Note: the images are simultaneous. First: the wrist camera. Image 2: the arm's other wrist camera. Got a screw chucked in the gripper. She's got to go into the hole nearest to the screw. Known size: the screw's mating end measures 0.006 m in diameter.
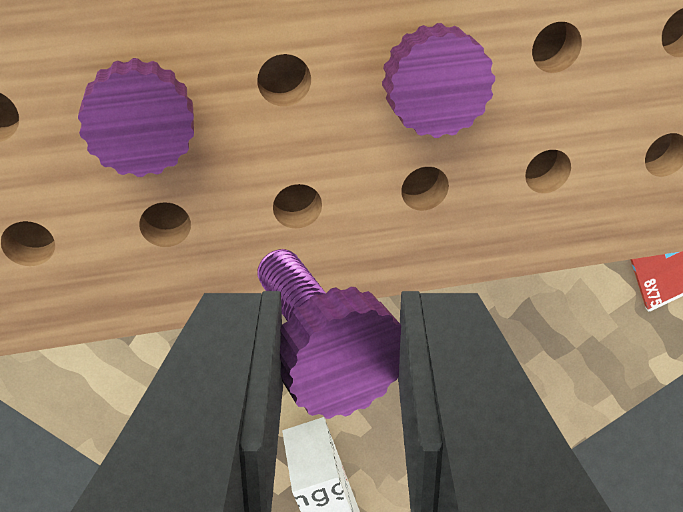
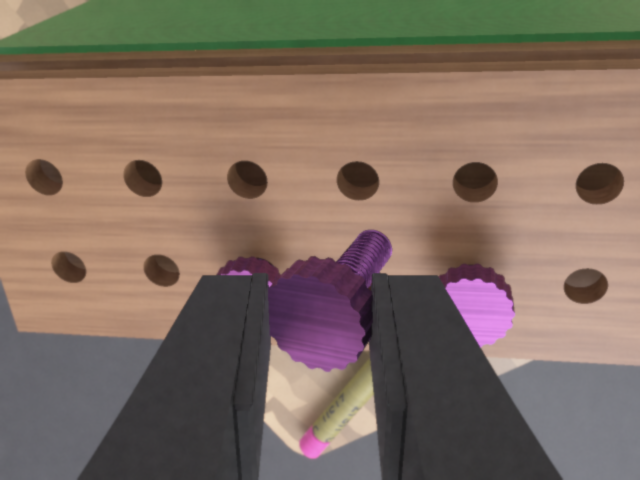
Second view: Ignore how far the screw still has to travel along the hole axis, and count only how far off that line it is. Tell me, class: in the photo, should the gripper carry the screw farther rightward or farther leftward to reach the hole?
It should carry it farther leftward.

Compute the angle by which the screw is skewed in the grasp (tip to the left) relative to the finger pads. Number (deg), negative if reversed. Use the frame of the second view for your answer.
-24.7
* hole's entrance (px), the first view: (297, 206)
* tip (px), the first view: (277, 268)
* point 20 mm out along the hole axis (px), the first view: (316, 274)
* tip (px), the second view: (374, 246)
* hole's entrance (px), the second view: (357, 181)
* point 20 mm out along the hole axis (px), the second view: (341, 236)
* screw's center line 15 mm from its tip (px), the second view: (334, 295)
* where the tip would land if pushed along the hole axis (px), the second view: (386, 190)
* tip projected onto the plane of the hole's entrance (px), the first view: (263, 200)

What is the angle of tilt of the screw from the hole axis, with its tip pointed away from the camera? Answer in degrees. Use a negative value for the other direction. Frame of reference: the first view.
-3.3

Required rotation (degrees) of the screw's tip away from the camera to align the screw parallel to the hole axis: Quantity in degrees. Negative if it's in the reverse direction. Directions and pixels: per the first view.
3.3

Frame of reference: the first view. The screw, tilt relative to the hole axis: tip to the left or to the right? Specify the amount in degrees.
left, 14.4°

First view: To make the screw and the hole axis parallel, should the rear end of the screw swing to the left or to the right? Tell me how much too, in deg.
left, 14.4°
